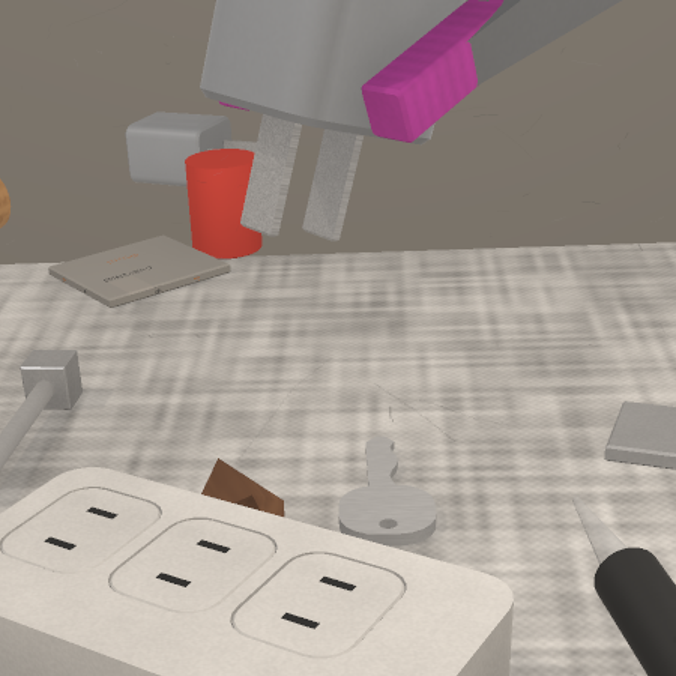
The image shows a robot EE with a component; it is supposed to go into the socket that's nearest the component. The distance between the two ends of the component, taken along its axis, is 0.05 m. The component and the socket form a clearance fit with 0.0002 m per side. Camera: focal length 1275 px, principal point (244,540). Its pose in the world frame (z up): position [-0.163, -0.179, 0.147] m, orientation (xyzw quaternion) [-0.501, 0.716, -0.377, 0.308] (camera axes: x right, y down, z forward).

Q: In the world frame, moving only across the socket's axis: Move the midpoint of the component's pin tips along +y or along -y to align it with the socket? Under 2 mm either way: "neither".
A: -y

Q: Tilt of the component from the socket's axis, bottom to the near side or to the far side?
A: Near side

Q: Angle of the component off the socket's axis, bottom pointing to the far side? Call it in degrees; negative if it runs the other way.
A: -10

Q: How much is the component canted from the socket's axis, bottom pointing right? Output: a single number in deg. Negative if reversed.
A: -15

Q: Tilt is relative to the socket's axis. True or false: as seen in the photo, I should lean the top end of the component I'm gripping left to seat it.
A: True

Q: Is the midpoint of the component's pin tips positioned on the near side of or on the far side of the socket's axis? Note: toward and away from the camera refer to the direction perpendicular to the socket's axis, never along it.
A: Near side

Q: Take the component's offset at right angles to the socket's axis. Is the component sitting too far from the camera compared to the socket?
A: No

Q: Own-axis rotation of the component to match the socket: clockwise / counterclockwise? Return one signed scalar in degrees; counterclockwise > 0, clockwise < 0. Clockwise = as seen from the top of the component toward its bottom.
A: 15

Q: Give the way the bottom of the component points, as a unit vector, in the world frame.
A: [-0.08, 0.31, -0.95]

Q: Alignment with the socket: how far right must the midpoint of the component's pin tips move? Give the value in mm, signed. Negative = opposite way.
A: 2.1

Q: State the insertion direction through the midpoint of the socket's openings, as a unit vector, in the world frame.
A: [0.00, 0.00, -1.00]

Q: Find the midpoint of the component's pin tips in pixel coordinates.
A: (290,234)

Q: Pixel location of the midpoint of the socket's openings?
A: (319,601)

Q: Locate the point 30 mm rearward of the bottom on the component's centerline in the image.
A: (339,12)

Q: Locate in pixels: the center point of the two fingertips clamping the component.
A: (301,100)

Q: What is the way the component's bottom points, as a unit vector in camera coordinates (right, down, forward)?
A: [-0.21, 0.91, 0.36]

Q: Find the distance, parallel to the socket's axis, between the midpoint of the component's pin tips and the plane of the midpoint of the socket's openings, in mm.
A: 66.3 mm

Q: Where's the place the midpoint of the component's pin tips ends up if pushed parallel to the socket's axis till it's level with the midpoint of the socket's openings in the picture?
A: (307,613)
